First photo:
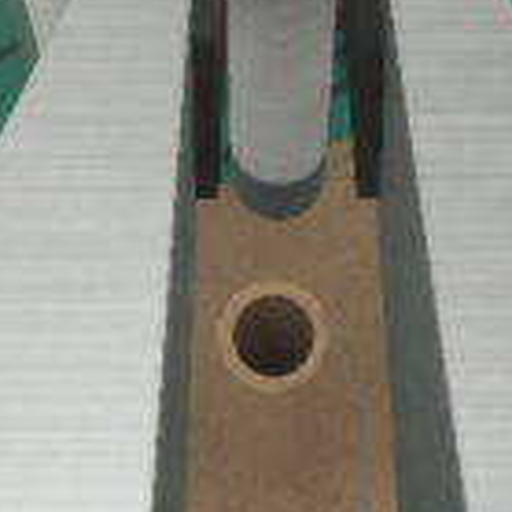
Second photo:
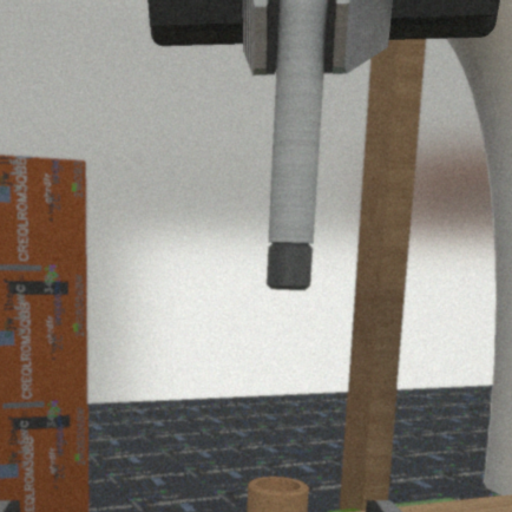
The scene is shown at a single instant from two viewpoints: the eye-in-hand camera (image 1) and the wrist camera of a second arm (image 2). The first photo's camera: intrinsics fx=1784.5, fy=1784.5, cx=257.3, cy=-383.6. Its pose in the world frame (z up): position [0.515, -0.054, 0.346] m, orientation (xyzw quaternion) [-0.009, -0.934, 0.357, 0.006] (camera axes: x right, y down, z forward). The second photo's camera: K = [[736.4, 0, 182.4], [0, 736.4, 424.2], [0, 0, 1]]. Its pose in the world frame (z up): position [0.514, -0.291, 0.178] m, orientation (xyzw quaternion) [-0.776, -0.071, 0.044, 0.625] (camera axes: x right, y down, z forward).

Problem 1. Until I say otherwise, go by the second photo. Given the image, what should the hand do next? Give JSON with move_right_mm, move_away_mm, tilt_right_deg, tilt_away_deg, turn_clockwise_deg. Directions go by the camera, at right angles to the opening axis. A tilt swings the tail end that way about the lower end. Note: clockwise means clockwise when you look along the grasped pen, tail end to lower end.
{"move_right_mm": 0.0, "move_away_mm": 0.1, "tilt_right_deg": 0, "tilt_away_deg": 0, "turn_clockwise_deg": 0}
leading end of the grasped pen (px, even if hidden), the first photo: (277, 179)
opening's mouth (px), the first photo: (273, 335)
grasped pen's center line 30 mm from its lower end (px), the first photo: (280, 34)
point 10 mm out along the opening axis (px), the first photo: (274, 303)
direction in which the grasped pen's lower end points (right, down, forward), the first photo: [0.00, 0.67, 0.75]
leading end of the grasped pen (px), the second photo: (288, 289)
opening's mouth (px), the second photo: (278, 484)
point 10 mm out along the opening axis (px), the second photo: (280, 441)
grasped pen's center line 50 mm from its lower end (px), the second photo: (302, 29)
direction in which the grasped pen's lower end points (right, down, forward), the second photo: [-0.03, 0.98, 0.21]
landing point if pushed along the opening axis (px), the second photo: (278, 484)
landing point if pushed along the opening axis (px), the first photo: (273, 334)
